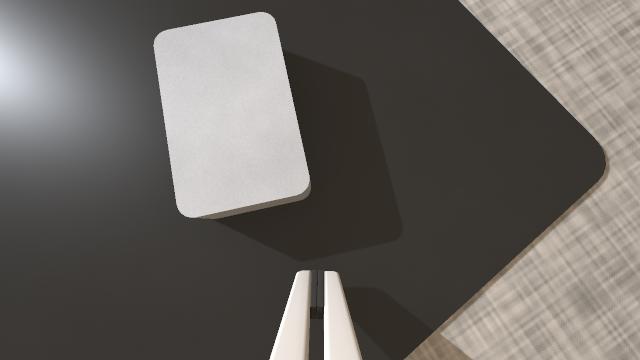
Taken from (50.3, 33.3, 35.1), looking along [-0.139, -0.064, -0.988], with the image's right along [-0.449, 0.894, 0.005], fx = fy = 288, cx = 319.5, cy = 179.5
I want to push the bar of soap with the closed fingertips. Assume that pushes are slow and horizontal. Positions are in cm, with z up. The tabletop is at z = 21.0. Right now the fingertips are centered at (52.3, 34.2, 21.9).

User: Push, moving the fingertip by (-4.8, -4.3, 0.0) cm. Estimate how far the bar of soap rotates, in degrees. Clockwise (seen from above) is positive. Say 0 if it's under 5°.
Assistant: -10

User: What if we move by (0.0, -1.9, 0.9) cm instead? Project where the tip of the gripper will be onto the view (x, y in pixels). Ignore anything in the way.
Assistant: (277, 258)

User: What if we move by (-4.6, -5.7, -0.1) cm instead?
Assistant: (254, 131)
